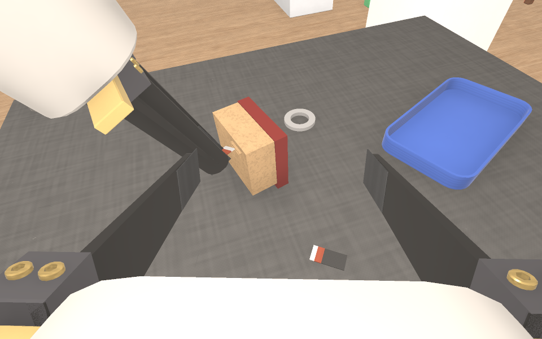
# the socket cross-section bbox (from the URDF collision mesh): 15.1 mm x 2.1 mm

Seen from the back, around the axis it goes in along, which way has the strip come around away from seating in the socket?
Counterclockwise
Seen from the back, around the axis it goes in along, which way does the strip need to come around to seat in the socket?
Clockwise
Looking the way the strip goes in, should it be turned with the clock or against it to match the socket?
With it
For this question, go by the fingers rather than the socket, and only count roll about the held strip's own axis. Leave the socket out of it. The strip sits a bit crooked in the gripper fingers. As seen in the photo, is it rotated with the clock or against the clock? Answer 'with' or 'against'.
against
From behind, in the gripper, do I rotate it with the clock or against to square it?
with
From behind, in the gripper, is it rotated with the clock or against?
against
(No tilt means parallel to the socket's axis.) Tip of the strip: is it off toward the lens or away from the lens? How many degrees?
Away from the lens, 11°
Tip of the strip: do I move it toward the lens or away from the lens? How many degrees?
Toward the lens, 11°
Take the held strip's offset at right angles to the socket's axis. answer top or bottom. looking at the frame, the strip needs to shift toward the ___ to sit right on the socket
bottom
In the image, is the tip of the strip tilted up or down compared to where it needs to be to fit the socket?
up
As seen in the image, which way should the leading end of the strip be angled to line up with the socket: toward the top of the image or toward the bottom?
bottom
